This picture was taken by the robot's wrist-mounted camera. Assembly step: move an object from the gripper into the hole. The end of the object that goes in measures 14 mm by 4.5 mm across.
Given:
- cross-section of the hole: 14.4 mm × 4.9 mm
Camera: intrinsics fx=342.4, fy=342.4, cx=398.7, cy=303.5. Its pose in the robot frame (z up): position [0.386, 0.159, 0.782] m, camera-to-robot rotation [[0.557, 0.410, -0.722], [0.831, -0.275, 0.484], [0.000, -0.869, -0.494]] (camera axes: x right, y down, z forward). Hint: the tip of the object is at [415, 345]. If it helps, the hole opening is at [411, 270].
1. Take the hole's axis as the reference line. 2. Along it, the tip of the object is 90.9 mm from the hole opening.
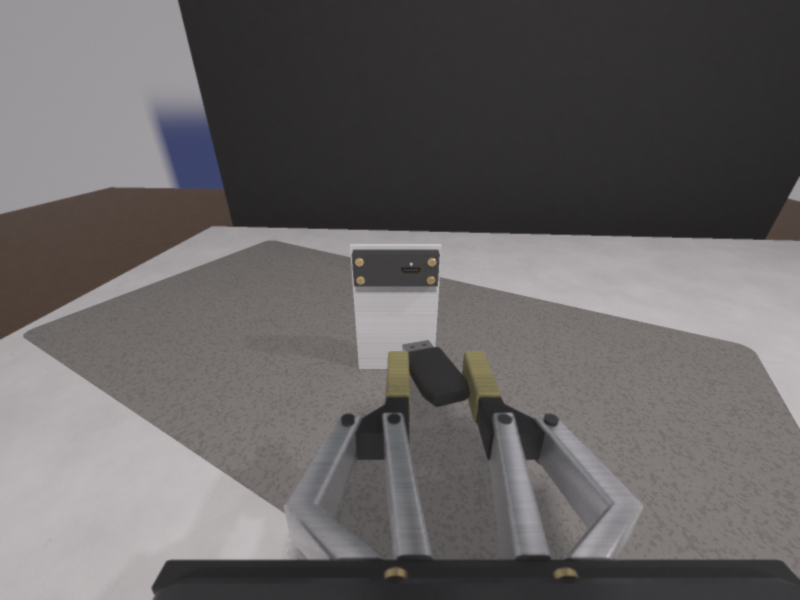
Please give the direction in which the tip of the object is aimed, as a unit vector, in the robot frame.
[-0.96, 0.27, -0.09]
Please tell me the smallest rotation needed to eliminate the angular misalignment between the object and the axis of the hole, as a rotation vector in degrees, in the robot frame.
[3, 4, -18]
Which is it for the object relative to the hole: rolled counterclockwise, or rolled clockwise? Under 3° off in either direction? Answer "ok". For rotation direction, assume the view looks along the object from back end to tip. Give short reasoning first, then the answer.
Across its tip, its midline runs from [402, 348] to [428, 343]
Matched to the hole, that would run from [402, 348] to [428, 343]
So it's rolled about 0°
Answer: ok
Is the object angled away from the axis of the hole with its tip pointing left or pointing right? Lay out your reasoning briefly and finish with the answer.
Tip at [415, 345]
30 mm back along its center line: [439, 380]
If it were straight, that would be at [418, 388]
The difference has a component of 22.0 px right
At about 2.36 px/mm, that's 22.0 / 2.36 = 9.3 mm
Its back end leans asin(9.3 / 30) = 18° that way, so its tip points left
Answer: left
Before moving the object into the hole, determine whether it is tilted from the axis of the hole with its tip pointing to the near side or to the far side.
far side
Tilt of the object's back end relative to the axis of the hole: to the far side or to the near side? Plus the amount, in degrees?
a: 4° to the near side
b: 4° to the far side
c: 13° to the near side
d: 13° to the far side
a
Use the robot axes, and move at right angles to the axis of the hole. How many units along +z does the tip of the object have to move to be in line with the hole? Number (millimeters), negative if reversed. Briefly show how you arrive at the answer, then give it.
Move right ≈ 0.6 mm, along [0.55, 0.83, 0.08]
Move to the far side ≈ -0.4 mm, along [0.05, 0.07, -1.00]
z: 0.6 × 0.08 + -0.4 × -1.0 = 0.4 mm
Answer: 0.4
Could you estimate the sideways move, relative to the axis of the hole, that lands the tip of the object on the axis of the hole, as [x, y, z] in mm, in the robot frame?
[0.3, 0.5, 0.5]
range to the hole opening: 25.2 cm
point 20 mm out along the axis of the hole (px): [411, 282]
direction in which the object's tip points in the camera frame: [-0.31, -0.39, 0.87]
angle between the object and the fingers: 18°
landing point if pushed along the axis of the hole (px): [410, 271]
